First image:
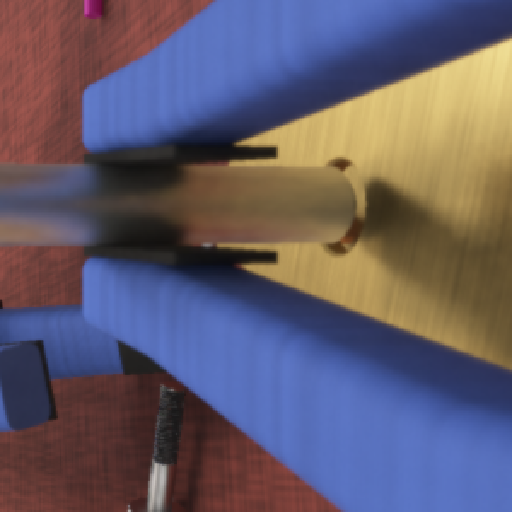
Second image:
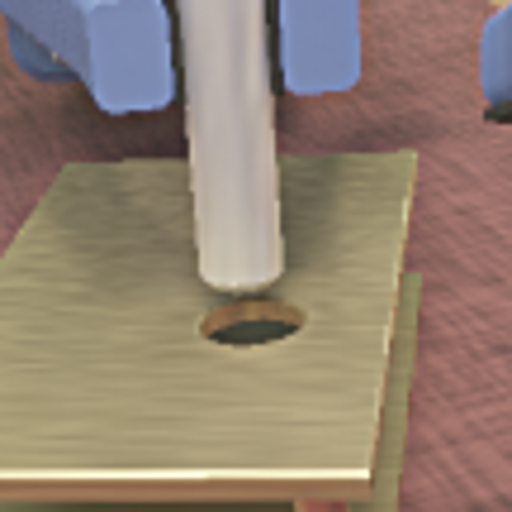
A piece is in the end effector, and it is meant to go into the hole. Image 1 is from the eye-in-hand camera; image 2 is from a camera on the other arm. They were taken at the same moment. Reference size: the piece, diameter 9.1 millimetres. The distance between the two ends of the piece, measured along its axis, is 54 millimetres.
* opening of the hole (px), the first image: (337, 207)
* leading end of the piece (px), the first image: (340, 204)
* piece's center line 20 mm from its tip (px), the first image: (188, 204)
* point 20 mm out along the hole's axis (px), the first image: (186, 202)
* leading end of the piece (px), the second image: (242, 282)
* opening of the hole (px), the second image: (251, 319)
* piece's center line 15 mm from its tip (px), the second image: (232, 150)
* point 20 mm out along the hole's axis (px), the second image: (234, 144)
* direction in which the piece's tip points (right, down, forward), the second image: [0.06, 0.92, 0.39]
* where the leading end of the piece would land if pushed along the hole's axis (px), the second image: (244, 302)
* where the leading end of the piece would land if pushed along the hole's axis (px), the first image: (358, 205)
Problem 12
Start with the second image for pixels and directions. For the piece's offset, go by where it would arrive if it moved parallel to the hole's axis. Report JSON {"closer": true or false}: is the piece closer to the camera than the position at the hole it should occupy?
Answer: {"closer": false}
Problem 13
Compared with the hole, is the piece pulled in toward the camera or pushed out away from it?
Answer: Pushed out
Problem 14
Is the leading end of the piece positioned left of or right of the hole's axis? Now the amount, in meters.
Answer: 0.001 m left
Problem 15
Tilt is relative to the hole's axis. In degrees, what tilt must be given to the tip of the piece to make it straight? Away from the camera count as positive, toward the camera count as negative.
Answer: +4°
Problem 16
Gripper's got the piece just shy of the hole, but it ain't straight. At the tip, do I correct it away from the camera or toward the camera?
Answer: Away
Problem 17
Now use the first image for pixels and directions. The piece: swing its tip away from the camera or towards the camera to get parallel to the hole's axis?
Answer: towards
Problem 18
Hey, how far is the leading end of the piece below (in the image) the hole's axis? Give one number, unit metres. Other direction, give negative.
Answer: 0.000
